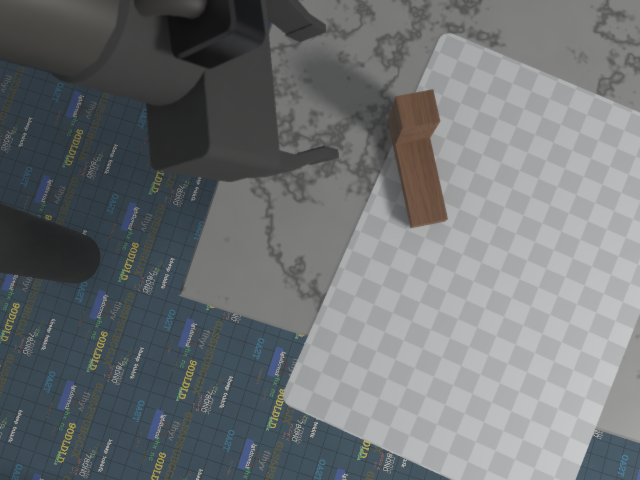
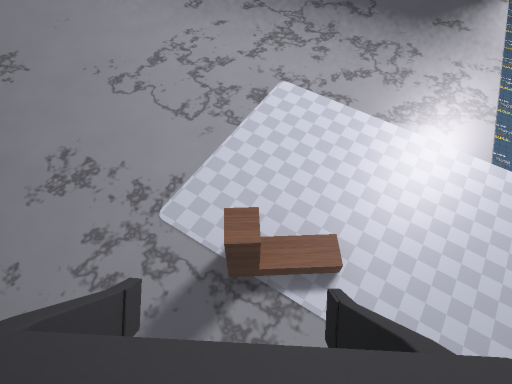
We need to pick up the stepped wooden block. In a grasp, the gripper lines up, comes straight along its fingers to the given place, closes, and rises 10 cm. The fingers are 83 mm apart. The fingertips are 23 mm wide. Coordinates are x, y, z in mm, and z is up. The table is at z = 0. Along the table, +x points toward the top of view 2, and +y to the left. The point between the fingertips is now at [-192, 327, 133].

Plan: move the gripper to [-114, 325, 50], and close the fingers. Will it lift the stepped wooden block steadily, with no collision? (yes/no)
yes
